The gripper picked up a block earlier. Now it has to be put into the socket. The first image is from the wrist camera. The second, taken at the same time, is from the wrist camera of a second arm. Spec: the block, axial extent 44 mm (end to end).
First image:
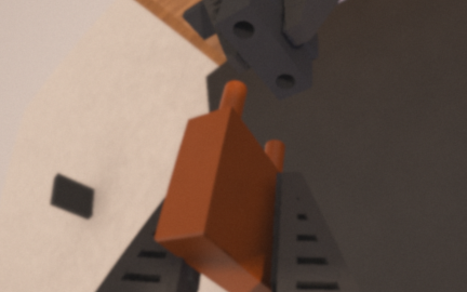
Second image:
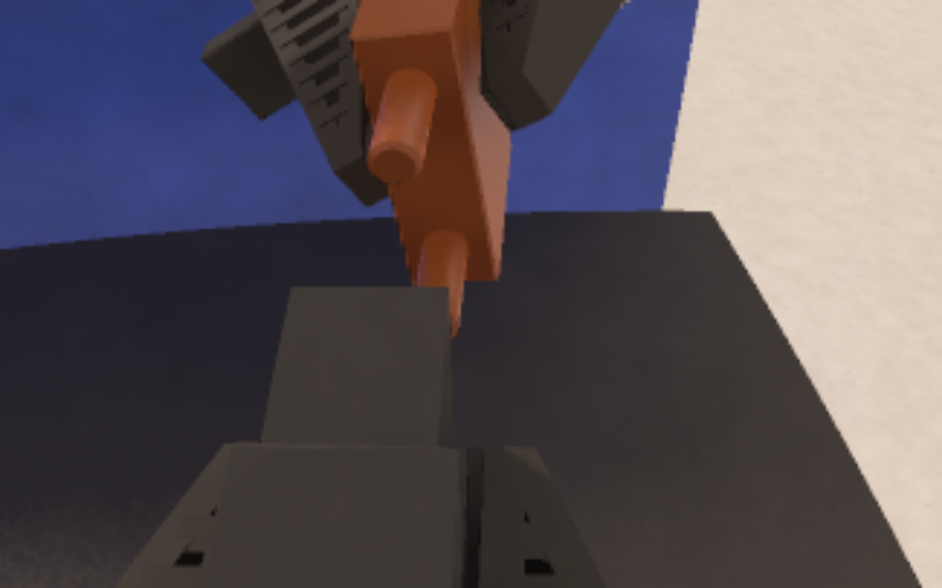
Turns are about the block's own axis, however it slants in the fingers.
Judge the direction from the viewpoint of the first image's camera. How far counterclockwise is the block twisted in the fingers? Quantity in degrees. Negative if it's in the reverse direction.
25
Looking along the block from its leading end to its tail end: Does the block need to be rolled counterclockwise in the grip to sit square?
Yes
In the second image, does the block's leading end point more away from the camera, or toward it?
Toward
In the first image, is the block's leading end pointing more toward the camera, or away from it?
Away
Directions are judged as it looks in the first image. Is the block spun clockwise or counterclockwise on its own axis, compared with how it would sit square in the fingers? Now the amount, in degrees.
Counterclockwise, 25°
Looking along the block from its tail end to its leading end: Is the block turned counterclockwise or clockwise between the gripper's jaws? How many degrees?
Counterclockwise, 25°
